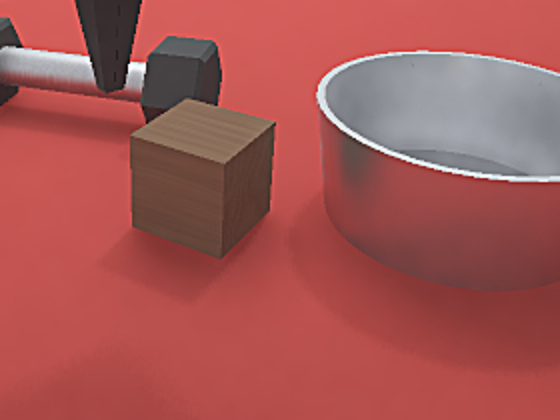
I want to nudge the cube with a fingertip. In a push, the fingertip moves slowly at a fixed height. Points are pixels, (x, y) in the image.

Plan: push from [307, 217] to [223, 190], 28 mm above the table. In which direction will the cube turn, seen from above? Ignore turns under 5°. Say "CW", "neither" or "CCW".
CW
